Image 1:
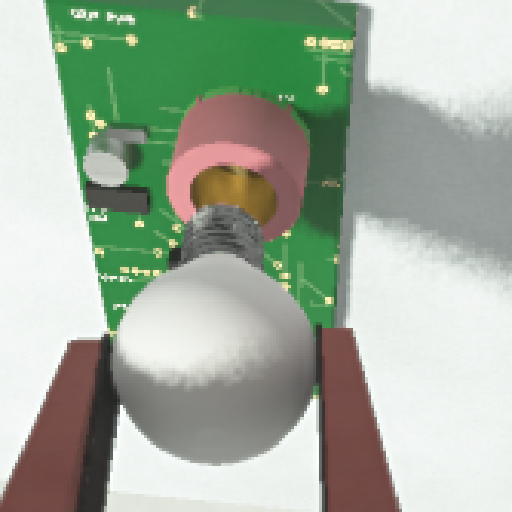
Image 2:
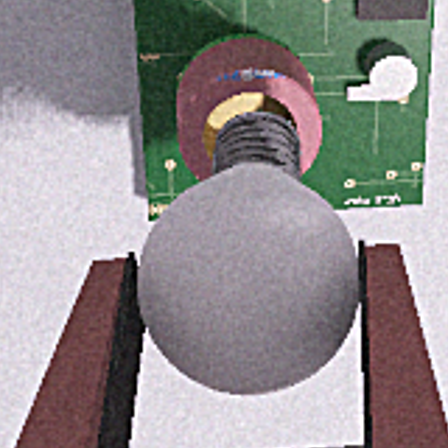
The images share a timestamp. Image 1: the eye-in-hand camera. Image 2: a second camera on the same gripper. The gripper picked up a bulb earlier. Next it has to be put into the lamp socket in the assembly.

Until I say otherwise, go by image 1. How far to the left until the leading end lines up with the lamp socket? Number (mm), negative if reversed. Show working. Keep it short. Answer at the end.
Leading end at (223, 235), lamp socket at (233, 198)
Gap along the axis ≈ 6.0 mm
Pushed straight in, it lands at (229, 207)
Its miss has a component of 2.5 px to the left
Scale that way ≈ 6.73 px/mm
Offset = 2.5 / 6.73 = 0.4 mm
=> -0.4
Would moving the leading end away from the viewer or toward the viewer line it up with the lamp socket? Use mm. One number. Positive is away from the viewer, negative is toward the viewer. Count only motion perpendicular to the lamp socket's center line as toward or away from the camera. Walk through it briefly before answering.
Image 1: leading end at (223, 235), lamp socket at (233, 198)
Image 2: leading end at (258, 144), lamp socket at (250, 135)
Let g be the gap along the axis, d the offset away from image 1's camera, and s the offset to the right in image 1
s ≈ -0.4 mm
In image 1 it looks 5.6 mm out along the axis: 0.7 g + 0.71 d = 5.6
In image 2 it looks 1.3 mm out along the axis: 0.47 g - 0.85 d - 0.25 s = 1.3
Solving: g = 6.0 mm, d = 1.9 mm
=> -1.9
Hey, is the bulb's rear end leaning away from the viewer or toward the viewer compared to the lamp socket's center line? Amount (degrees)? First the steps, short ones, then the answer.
If it were straight, the bulb would be seen about 46° from end-on
It's seen about 37° from end-on
Its rear end leans 46 - 37 = 9° toward the viewer, so its leading end points away from the viewer
=> Toward, 9 degrees
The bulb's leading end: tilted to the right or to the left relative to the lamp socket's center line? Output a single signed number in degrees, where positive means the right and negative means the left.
-5
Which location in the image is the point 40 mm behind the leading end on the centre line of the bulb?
(212, 433)
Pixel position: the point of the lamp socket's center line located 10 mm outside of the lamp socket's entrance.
(223, 246)
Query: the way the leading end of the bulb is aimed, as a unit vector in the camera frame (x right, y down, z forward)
[-0.04, -0.74, 0.67]
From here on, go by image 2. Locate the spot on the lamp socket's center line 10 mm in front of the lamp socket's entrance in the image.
(255, 170)
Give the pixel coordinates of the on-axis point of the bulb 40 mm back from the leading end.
(244, 360)
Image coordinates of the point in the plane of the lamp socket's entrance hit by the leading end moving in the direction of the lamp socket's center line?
(255, 123)
